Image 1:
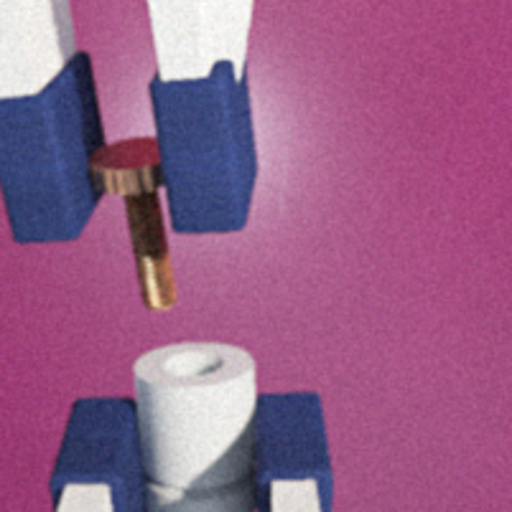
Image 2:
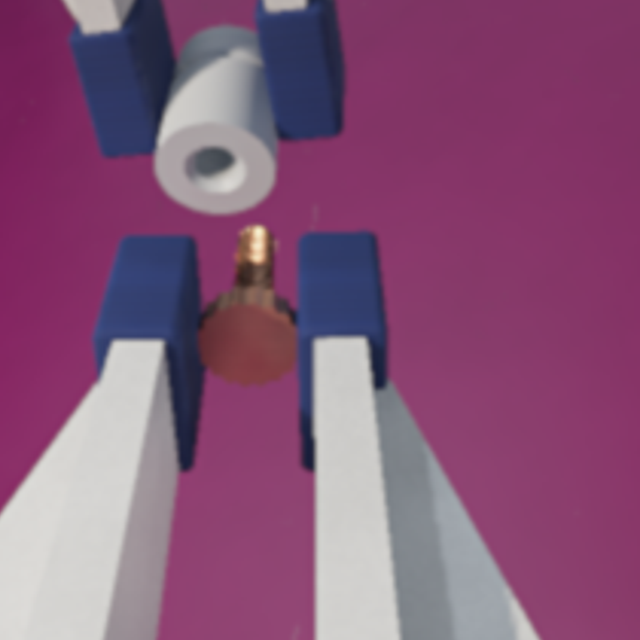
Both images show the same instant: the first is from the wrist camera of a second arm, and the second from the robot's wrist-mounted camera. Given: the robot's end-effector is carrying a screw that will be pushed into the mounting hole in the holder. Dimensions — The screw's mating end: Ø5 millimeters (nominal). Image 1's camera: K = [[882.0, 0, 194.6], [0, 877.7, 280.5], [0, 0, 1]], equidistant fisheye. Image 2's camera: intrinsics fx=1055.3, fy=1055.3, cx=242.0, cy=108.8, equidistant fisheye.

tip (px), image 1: [160, 302]
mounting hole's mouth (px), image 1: [193, 363]
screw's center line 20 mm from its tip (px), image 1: [136, 169]
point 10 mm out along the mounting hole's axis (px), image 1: [189, 292]
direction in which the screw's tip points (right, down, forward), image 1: [0.13, 0.86, 0.48]
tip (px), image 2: [256, 242]
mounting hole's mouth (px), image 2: [214, 169]
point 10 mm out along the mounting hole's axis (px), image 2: [206, 222]
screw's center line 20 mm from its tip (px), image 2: [250, 333]
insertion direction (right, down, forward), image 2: [0.08, -0.61, 0.79]
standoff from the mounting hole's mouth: 6 mm
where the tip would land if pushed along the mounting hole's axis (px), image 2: [260, 209]
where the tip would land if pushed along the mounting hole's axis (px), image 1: [163, 344]
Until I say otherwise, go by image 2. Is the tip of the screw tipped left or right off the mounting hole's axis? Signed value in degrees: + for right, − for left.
0
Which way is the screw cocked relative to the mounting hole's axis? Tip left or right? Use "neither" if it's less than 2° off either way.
neither
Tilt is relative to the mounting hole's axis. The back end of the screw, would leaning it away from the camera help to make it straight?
Yes
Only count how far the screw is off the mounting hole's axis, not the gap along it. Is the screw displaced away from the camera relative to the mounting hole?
Yes
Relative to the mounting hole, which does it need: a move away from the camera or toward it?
toward
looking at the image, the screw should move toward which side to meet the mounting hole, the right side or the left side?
the left side
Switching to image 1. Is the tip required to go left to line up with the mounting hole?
no
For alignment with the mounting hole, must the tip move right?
yes
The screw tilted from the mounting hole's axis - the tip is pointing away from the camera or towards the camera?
away
